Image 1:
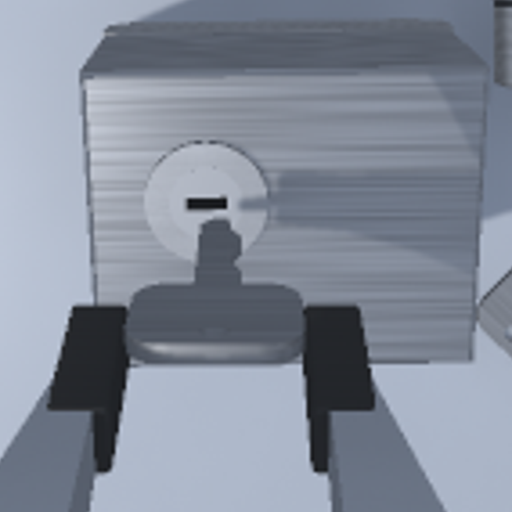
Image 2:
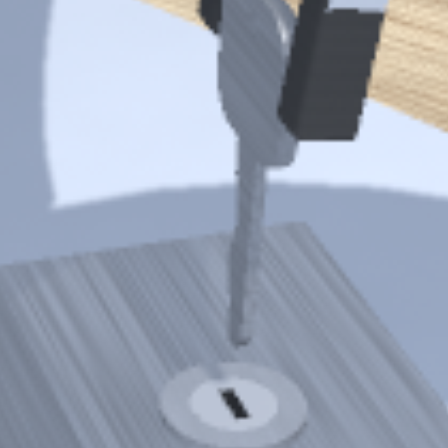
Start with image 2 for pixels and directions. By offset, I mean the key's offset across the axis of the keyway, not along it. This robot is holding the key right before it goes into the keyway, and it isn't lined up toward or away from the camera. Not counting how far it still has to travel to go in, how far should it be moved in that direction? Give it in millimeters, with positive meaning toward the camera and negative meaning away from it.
+3.0 mm
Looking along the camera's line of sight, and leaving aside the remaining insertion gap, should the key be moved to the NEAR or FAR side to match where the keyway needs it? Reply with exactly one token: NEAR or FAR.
NEAR
